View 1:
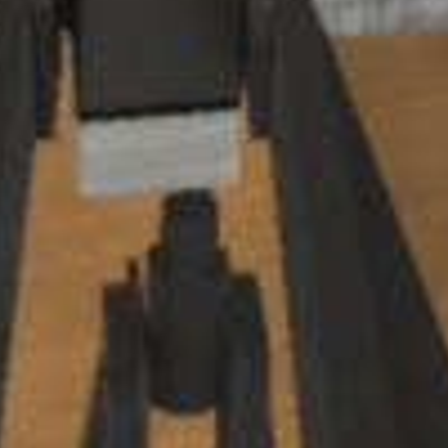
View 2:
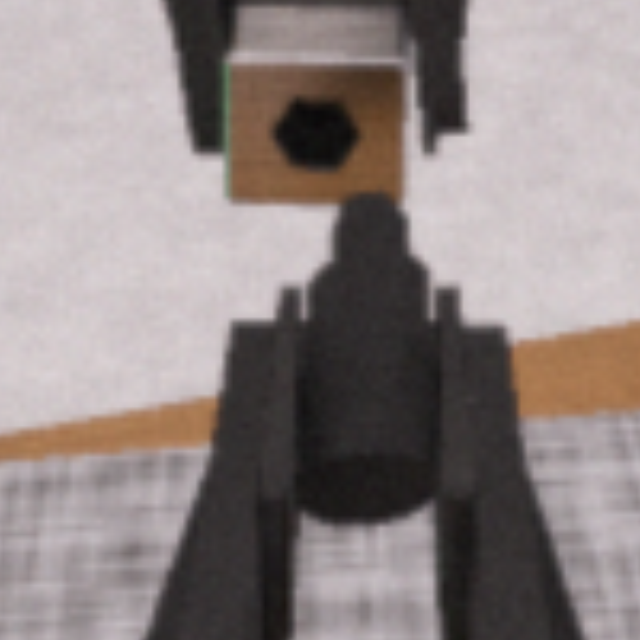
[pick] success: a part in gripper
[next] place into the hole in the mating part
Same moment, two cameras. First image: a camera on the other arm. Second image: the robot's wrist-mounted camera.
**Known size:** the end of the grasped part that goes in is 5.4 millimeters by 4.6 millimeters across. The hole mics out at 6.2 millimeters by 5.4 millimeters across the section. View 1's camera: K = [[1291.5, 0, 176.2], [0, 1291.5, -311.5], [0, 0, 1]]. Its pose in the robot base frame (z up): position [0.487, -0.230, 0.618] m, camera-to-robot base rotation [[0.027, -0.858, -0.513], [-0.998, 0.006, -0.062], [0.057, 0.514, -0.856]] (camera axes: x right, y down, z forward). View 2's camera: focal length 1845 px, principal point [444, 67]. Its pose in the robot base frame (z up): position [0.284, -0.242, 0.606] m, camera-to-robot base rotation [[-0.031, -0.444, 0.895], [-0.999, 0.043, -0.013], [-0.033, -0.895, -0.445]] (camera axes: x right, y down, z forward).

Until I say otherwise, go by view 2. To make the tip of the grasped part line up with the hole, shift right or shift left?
Left
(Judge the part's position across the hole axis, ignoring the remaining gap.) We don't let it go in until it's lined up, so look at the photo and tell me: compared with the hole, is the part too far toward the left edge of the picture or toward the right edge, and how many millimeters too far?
Toward the right edge, 4.0 mm
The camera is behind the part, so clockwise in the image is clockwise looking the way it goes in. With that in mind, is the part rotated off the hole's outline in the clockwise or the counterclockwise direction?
It's rotated off in the counterclockwise direction.
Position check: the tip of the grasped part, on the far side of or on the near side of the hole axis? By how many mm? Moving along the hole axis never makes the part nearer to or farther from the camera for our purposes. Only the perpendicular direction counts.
Far side, 1.1 mm
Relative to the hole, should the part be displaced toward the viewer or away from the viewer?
Toward the viewer
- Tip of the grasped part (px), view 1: [190, 201]
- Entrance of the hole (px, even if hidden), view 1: [149, 135]
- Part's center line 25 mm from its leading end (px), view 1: [182, 372]
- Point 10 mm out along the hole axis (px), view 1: [148, 215]
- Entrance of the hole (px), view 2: [316, 135]
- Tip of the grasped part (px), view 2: [370, 221]
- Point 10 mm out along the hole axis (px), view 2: [311, 203]
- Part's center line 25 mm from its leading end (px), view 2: [367, 451]
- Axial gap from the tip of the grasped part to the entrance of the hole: 10.1 mm
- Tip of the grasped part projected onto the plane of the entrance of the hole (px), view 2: [371, 150]
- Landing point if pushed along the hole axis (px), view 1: [194, 120]
